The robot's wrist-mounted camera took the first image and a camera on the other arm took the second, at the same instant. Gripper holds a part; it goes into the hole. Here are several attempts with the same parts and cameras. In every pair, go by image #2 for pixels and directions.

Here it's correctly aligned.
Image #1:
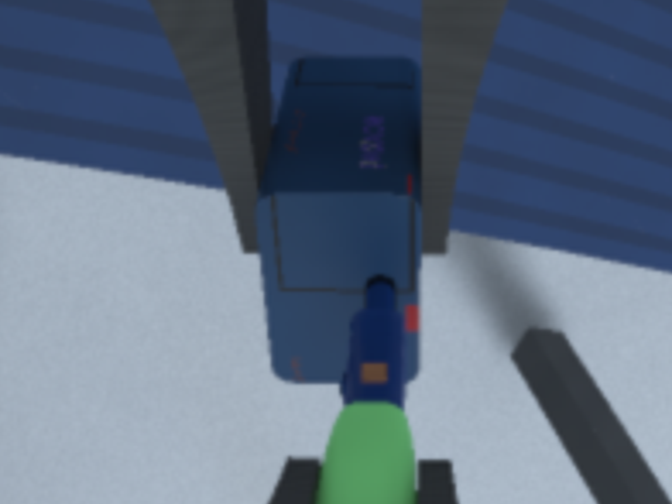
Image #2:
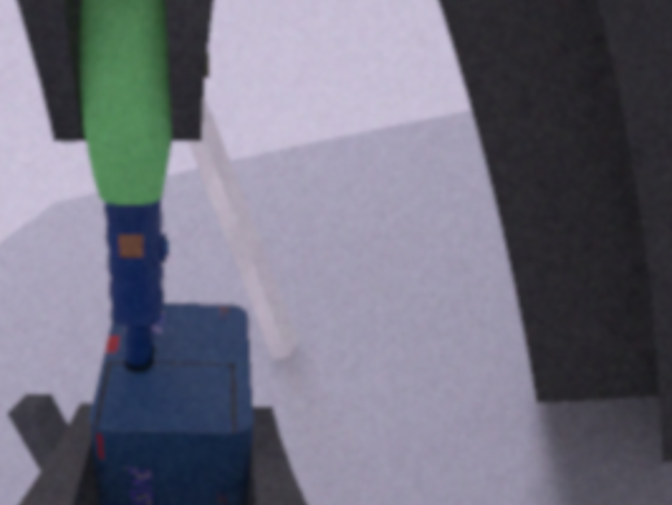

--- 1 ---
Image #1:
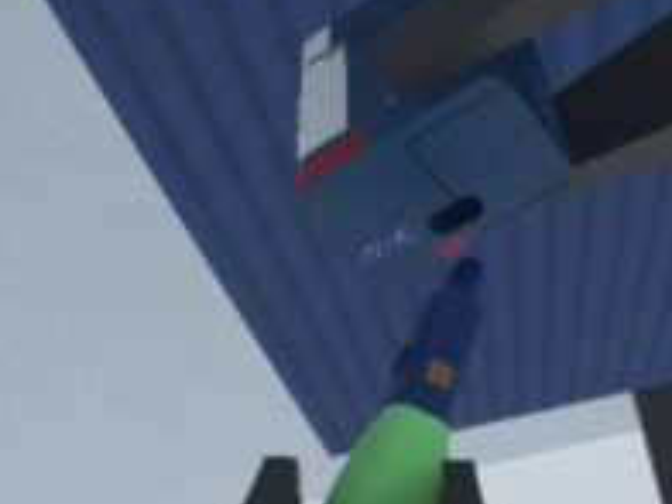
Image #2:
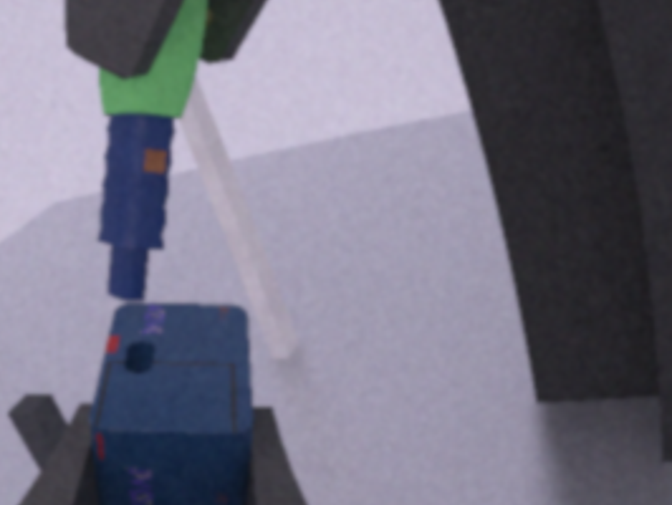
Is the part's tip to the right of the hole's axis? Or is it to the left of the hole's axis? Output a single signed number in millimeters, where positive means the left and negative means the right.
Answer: 2
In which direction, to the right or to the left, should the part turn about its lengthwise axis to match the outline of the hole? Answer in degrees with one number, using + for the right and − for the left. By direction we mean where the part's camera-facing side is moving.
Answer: -31
